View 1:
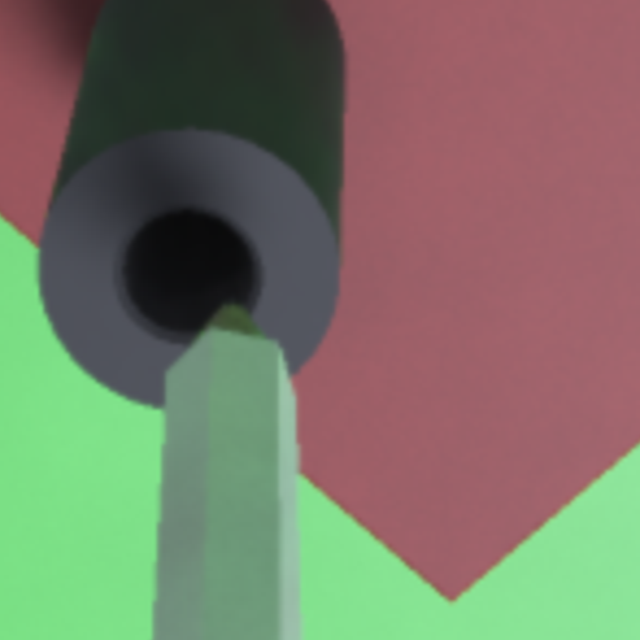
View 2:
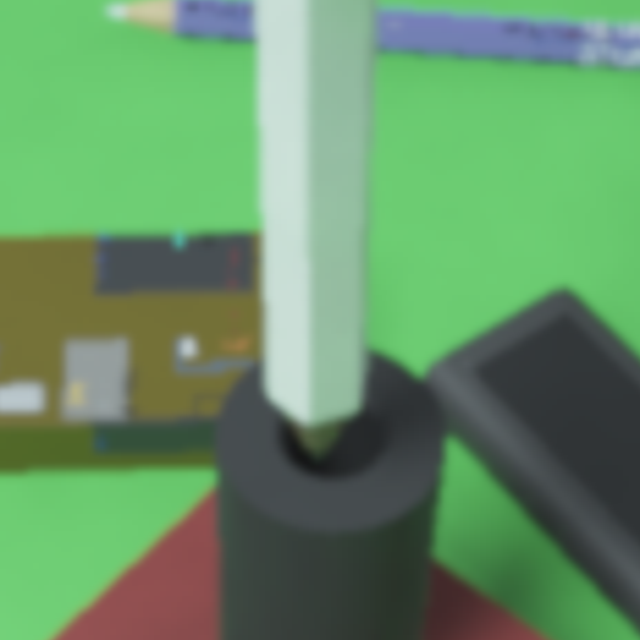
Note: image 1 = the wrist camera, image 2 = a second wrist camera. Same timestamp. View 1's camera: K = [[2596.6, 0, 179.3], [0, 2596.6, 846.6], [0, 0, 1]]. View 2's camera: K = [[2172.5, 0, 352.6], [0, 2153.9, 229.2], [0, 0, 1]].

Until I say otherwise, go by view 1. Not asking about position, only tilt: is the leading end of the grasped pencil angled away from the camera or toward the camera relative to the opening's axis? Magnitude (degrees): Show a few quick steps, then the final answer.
If it were straight, the grasped pencil would be seen about 25° from end-on
It's seen about 27° from end-on
Its tail end leans 27 - 25 = 2° away from the camera, so its leading end points toward the camera
Answer: toward, 2°
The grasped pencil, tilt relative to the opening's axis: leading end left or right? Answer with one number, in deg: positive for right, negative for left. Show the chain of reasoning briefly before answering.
Leading end at [232, 303]
30 mm back along its center line: [229, 489]
If it were straight, that would be at [214, 478]
The difference has a component of 17.0 px right
At about 13.58 px/mm, that's 17.0 / 13.58 = 1.3 mm
Its tail end leans asin(1.3 / 30) = 2° that way, so its leading end points left
Answer: -2
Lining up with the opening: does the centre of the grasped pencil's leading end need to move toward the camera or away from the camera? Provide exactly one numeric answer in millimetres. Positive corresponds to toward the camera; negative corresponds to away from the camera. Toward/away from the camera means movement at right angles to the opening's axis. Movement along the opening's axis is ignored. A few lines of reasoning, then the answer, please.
View 1: leading end at [232, 303], opening at [188, 276]
View 2: leading end at [317, 455], opening at [332, 433]
Let g be the gap along the axis, d the offset away from view 1's camera, and s the offset to the right in view 1
s ≈ 3.9 mm
In view 1 it looks 1.7 mm out along the axis: 0.41 g + 0.91 d - 0.02 s = 1.7
In view 2 it looks -2.5 mm out along the axis: 0.57 g + 0.01 d - 0.82 s = -2.5
Solving: g = 1.2 mm, d = 1.4 mm
Answer: 1.4
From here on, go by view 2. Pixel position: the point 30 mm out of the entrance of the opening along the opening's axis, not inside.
[343, 259]
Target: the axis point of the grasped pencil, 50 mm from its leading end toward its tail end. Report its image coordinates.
[318, 159]
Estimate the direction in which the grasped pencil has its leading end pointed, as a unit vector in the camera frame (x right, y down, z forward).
[-0.01, 0.61, 0.79]
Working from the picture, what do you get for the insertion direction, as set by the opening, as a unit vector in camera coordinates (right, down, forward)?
[-0.04, 0.64, 0.77]
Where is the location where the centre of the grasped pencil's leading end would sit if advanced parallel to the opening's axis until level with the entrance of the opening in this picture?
[317, 462]
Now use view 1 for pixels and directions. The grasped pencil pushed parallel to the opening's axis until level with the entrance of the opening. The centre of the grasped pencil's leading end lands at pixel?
[233, 296]
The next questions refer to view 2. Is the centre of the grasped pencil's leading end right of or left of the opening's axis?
left
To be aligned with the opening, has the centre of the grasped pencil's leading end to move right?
yes
